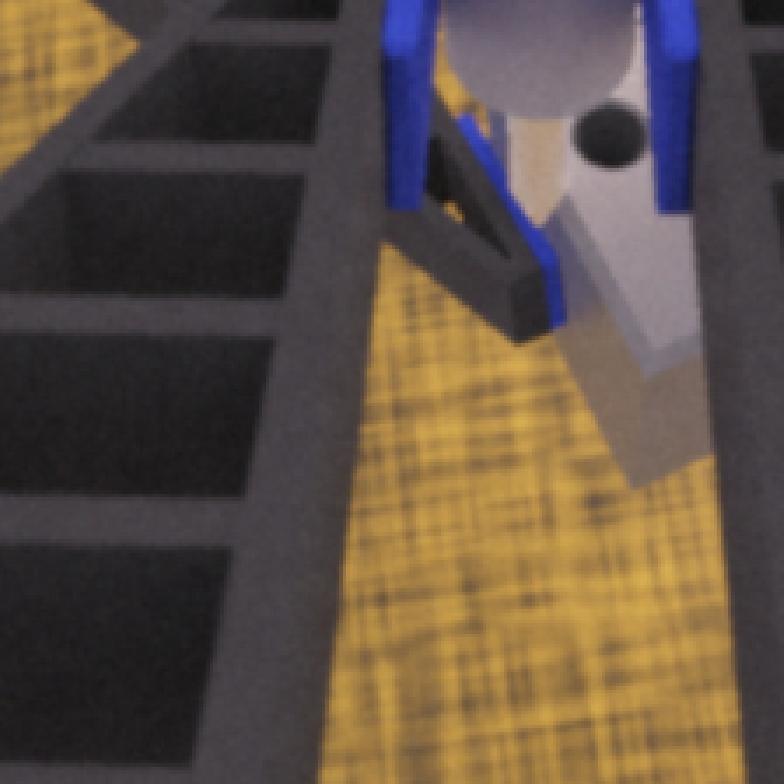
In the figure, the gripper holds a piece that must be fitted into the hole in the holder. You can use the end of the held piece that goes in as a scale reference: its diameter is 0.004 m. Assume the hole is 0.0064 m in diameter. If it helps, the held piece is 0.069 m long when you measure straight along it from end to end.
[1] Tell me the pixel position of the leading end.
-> (538, 222)
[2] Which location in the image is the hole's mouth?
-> (611, 133)
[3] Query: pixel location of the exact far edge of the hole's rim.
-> (612, 102)
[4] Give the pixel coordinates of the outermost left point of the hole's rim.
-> (575, 131)
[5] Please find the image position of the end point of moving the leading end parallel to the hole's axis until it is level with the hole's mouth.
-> (536, 386)
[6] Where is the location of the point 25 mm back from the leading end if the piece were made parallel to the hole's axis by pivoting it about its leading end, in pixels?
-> (540, 29)
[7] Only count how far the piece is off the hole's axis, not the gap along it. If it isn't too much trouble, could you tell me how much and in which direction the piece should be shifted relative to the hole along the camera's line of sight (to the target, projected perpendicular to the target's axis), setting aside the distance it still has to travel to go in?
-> 24 mm away from the camera
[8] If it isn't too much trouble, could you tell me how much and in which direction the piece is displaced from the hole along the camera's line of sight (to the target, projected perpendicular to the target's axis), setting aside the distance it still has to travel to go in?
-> 24 mm toward the camera
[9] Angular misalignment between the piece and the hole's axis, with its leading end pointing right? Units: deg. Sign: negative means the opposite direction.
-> 0
